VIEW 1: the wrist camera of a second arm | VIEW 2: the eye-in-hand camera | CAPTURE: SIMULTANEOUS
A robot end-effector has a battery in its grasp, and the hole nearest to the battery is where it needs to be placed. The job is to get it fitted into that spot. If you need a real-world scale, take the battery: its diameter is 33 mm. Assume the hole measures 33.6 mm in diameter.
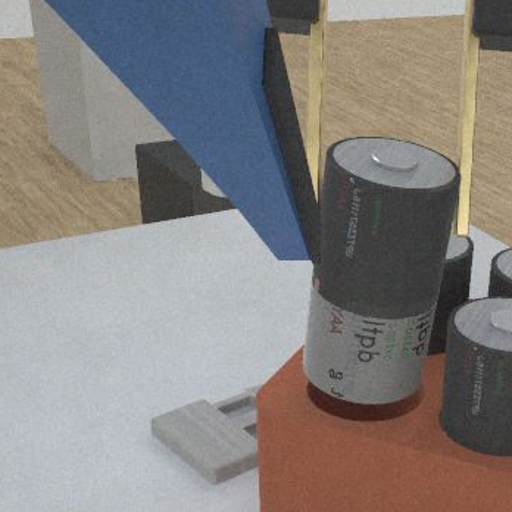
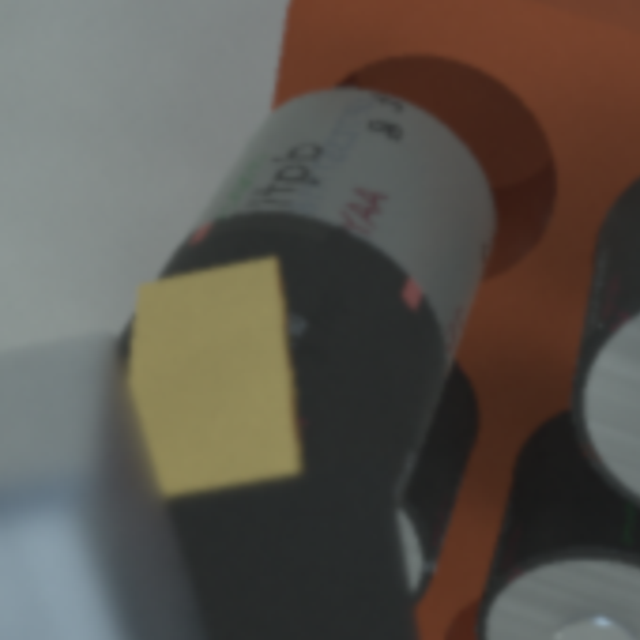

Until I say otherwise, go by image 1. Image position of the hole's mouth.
(366, 389)
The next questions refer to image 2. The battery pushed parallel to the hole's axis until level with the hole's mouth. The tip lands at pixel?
(383, 170)
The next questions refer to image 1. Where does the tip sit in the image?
(362, 369)
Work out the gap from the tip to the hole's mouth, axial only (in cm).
1.00 cm
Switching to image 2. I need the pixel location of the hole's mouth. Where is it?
(428, 175)
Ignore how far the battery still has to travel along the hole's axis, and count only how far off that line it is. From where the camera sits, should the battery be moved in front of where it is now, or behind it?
in front
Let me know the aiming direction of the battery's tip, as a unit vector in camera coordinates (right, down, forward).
[0.41, -0.68, 0.61]
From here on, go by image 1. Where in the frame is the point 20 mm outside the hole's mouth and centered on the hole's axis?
(368, 327)
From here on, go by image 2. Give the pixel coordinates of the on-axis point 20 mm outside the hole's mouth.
(395, 249)
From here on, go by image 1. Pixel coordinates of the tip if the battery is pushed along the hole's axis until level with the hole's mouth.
(361, 400)
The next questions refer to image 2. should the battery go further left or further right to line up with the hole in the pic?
further right
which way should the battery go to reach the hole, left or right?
right
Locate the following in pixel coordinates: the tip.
(365, 204)
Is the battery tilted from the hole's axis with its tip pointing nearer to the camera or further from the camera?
nearer
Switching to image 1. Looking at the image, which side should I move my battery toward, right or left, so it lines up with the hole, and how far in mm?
Right, 1.1 mm
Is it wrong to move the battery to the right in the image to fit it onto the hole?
No
